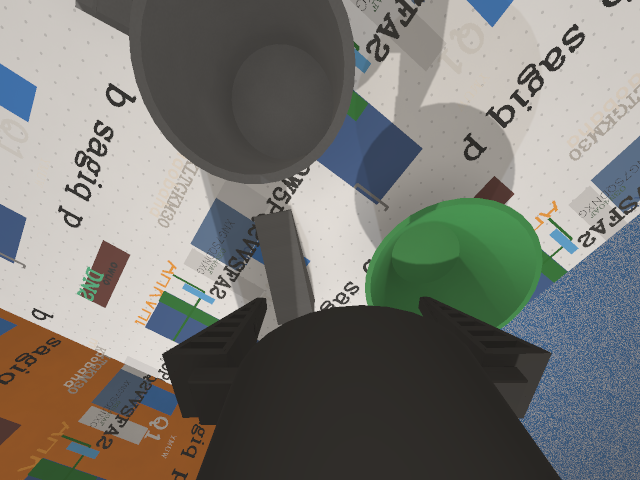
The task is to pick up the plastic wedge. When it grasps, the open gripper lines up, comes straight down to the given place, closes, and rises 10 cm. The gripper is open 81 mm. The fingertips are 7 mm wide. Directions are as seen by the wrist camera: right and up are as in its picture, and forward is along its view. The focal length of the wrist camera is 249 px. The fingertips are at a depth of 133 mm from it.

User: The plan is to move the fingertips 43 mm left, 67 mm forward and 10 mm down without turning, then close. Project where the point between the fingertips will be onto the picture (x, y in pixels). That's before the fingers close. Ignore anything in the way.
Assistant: (281, 294)

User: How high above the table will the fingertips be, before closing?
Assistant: 13 mm

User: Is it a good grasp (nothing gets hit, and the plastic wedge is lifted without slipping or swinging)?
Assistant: Yes.

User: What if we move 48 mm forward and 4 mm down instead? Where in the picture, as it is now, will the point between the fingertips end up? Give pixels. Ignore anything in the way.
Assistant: (336, 291)

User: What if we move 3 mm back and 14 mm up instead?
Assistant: (343, 277)

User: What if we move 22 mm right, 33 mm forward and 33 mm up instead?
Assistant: (371, 240)

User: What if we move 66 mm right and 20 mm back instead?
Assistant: (490, 313)

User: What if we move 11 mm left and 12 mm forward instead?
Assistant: (322, 297)

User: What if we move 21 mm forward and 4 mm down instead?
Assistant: (339, 300)

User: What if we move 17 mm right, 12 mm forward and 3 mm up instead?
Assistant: (369, 291)

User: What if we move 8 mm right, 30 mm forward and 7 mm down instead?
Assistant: (350, 302)
